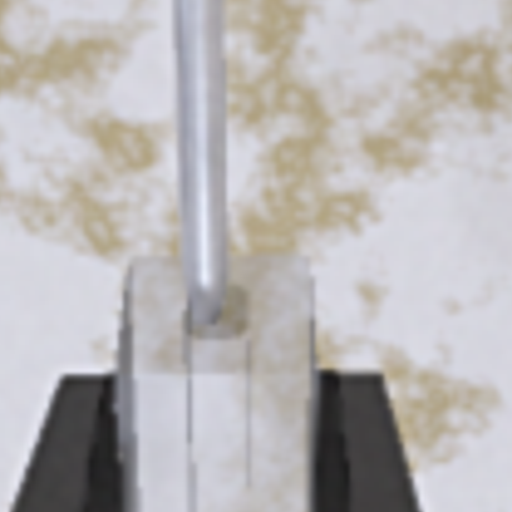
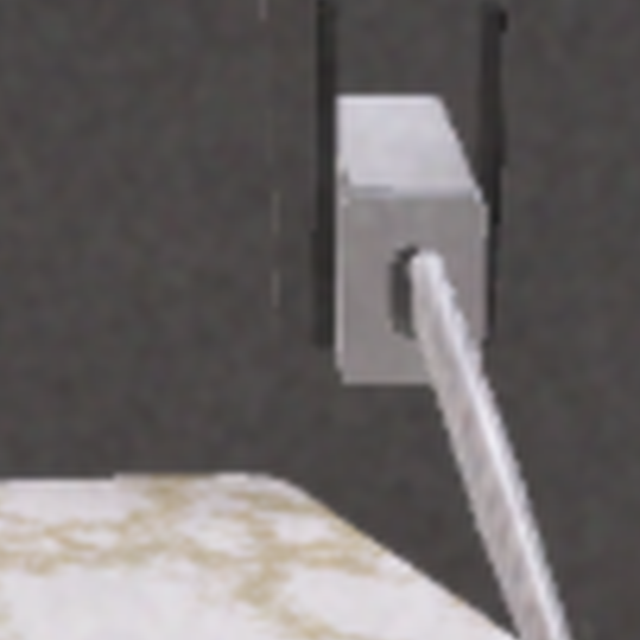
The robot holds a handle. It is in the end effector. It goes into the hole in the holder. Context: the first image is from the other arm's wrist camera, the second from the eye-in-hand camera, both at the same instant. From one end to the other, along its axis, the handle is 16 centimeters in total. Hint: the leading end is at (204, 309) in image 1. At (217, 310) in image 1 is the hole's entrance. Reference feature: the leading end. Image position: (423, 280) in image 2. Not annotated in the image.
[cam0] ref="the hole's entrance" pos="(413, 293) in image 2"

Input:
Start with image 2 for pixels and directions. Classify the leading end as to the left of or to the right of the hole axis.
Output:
right
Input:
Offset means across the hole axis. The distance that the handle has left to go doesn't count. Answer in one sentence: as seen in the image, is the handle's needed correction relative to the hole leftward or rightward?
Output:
Its needed correction is leftward.
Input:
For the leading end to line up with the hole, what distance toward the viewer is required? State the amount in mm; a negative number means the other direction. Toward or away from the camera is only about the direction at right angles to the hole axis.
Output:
-1
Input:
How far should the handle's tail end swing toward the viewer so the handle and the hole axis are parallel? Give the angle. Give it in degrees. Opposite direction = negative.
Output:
-1
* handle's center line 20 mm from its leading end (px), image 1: (199, 57)
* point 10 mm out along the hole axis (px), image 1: (215, 189)
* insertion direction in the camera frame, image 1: [0.01, 0.89, 0.46]
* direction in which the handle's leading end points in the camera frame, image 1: [0.01, 0.88, 0.48]
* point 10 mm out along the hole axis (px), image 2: (423, 323)
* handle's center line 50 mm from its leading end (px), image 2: (480, 445)
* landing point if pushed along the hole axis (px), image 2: (423, 277)
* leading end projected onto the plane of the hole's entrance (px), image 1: (205, 320)
